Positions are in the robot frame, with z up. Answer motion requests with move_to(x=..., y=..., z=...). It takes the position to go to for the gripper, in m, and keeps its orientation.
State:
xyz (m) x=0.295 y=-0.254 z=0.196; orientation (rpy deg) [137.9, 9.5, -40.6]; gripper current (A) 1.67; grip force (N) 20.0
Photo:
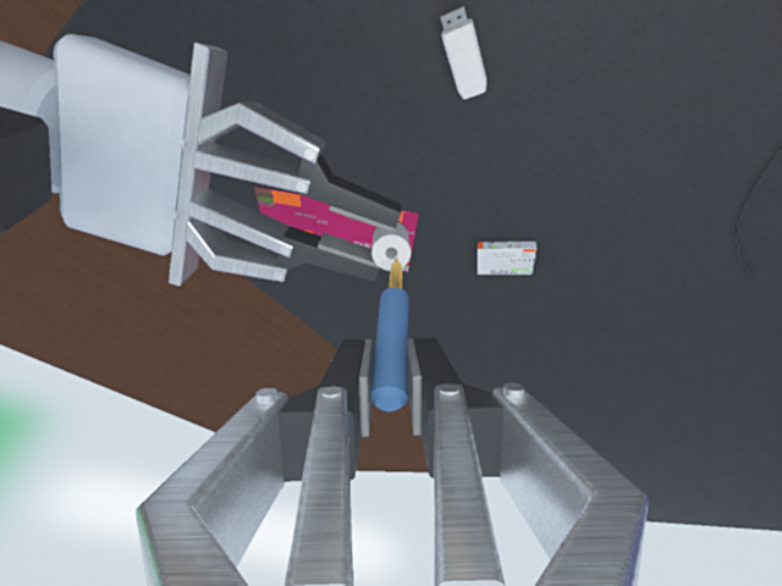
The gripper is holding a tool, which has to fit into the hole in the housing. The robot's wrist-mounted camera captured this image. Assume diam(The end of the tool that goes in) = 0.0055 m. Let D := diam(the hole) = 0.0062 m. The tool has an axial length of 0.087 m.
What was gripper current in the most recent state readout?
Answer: 1.67 A
